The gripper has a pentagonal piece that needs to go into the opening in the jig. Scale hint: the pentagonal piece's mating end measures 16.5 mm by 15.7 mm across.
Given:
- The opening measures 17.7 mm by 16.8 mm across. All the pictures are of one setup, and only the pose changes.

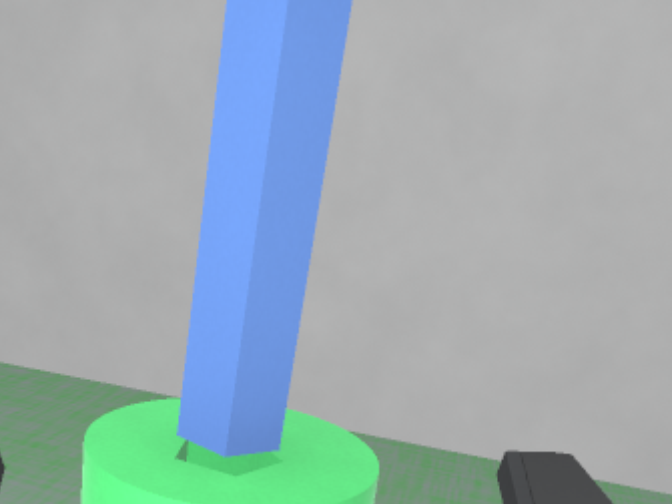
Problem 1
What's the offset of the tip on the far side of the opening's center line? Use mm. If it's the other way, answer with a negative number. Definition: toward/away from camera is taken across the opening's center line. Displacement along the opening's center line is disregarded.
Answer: 0.1

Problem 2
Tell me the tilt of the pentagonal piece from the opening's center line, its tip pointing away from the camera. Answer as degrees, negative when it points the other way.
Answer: 0.8
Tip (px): (229, 436)
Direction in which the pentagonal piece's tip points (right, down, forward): [-0.13, 0.93, 0.35]

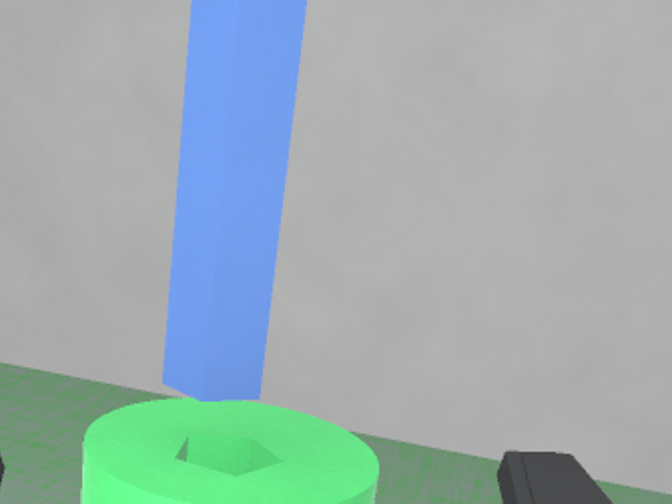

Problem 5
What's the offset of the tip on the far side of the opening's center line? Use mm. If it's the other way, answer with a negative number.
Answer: 7.0

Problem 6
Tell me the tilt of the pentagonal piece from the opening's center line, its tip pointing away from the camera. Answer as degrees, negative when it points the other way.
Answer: 0.2
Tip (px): (214, 386)
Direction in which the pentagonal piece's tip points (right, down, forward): [-0.10, 0.93, 0.34]
